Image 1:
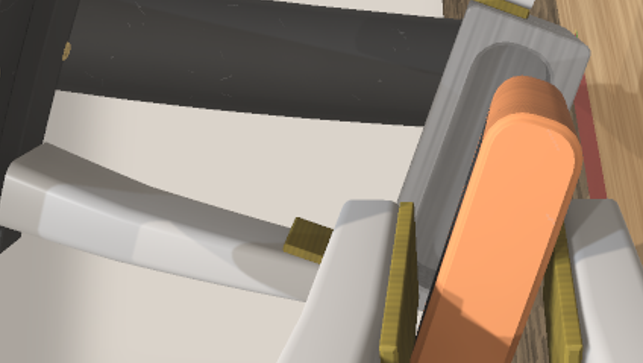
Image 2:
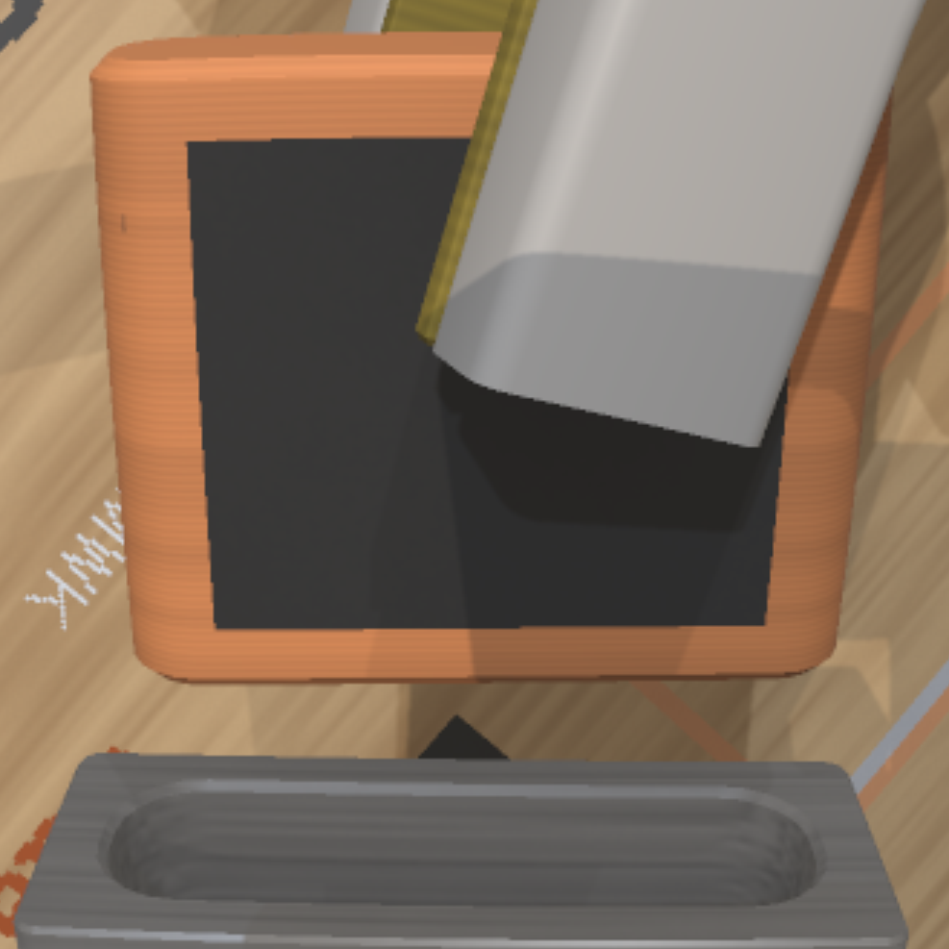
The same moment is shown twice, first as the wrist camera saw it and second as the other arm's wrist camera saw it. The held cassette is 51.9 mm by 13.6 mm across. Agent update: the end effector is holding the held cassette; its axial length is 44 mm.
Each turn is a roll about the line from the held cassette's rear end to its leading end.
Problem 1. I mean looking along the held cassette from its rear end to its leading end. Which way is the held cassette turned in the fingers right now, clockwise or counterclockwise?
clockwise
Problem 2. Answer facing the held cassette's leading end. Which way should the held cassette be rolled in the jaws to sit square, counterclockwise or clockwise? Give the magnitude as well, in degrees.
clockwise, 18°
